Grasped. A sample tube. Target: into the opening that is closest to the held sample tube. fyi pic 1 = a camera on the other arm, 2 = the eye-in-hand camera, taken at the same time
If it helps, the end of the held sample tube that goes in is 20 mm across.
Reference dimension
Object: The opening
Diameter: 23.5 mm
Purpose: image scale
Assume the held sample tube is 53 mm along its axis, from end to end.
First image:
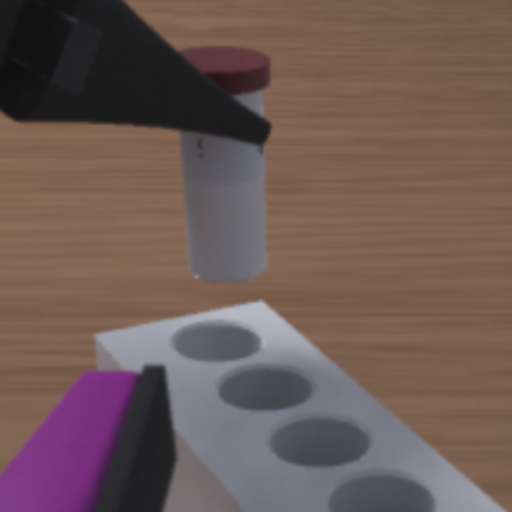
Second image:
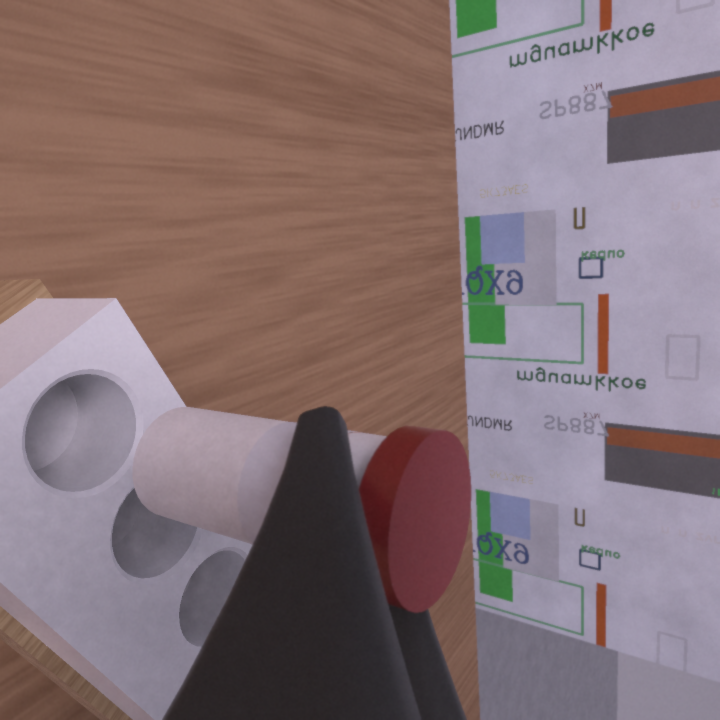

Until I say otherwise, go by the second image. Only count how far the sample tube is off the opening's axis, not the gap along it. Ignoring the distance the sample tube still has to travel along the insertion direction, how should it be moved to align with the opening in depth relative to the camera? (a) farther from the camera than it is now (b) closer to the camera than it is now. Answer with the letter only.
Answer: b
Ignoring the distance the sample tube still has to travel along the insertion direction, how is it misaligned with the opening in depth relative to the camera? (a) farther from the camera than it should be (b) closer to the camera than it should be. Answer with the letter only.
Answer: a
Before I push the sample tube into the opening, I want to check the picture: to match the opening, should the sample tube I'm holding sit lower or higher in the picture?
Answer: higher
